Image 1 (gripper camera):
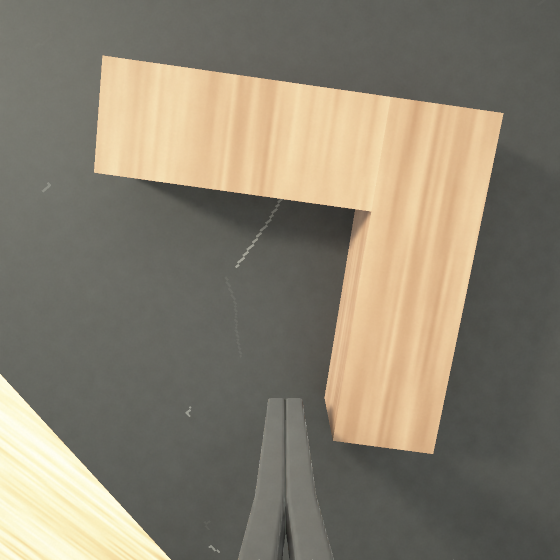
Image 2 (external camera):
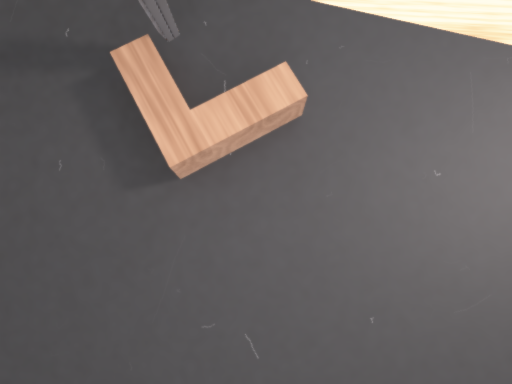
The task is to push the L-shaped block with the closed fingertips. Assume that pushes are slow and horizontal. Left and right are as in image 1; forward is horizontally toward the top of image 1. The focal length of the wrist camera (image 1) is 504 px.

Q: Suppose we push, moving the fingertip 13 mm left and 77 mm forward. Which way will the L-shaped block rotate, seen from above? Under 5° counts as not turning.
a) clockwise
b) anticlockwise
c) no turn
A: a

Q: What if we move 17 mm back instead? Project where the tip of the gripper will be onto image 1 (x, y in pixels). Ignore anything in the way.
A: [285, 480]

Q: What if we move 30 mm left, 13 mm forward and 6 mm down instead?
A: [172, 362]

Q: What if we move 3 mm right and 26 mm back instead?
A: [296, 508]
